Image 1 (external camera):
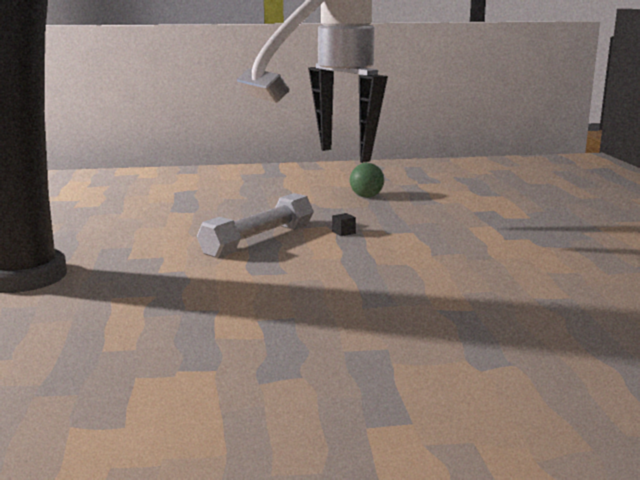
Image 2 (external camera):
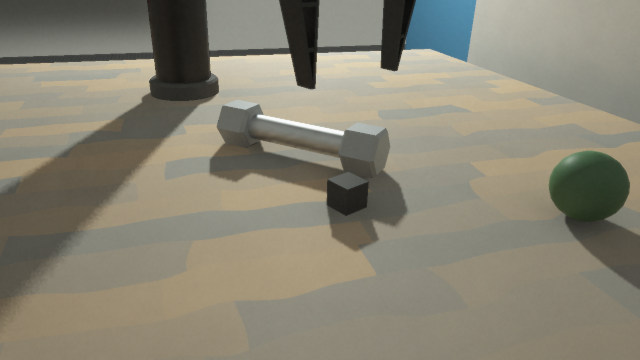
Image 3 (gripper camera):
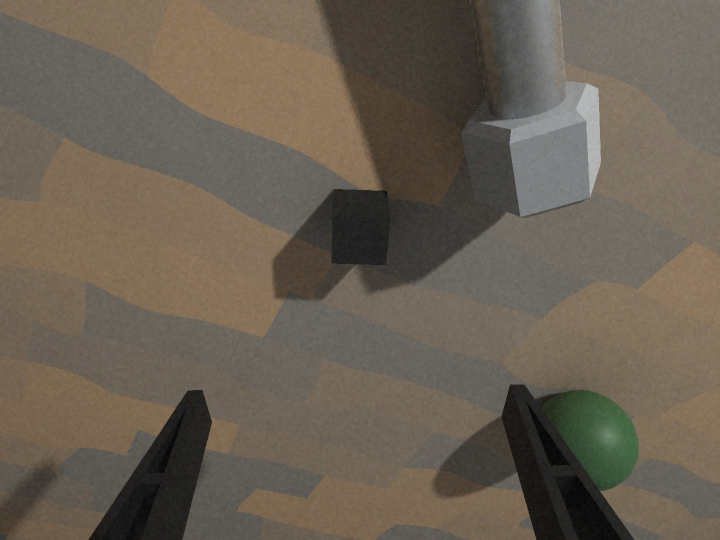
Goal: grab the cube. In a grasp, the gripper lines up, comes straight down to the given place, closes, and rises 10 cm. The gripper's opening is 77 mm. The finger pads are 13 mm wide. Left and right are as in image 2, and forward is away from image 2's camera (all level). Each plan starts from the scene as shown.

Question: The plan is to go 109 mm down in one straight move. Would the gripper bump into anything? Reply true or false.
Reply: true

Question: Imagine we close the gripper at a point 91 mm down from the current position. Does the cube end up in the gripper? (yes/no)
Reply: yes

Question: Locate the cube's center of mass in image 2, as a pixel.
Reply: (347, 193)

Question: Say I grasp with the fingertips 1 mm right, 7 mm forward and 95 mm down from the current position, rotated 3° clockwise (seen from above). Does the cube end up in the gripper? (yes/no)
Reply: yes

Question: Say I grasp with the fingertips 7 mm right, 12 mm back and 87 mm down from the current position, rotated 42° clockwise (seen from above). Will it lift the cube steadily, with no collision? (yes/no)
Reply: no

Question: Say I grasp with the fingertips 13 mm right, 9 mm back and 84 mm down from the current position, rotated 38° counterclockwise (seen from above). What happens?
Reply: It slips out as the fingers close.

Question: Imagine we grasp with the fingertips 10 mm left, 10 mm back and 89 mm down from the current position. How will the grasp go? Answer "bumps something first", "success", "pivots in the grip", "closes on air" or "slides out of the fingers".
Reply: success

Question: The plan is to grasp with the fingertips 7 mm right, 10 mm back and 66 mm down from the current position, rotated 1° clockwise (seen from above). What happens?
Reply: The fingers miss it, and close on air.

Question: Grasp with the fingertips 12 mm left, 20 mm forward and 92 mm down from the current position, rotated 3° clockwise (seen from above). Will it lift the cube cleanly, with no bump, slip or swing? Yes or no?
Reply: No

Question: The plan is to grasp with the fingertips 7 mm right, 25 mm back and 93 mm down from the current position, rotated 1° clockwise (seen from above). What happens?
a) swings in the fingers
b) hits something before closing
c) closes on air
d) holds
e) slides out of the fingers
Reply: c
